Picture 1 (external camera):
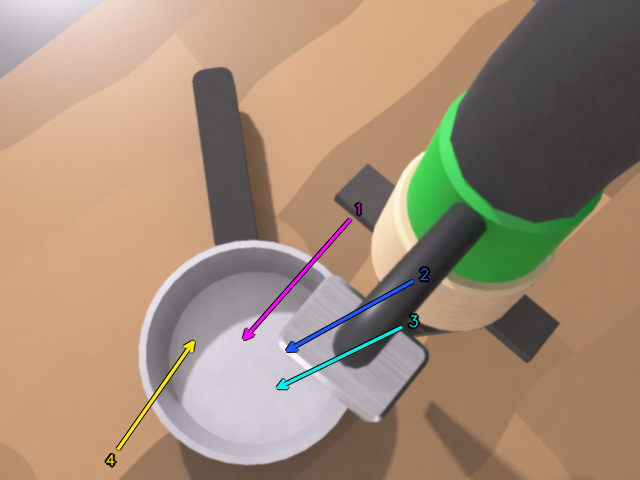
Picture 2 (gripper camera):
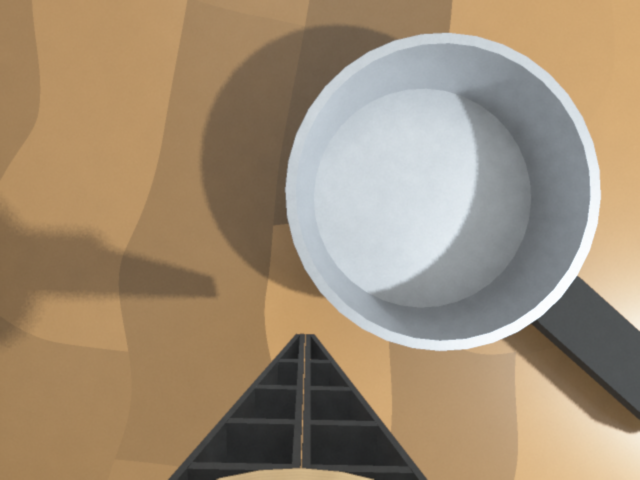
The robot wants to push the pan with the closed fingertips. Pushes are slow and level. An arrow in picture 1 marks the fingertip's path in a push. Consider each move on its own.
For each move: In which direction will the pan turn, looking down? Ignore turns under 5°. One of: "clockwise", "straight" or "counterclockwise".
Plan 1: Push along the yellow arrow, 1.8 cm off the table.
clockwise
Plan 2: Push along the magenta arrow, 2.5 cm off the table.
straight
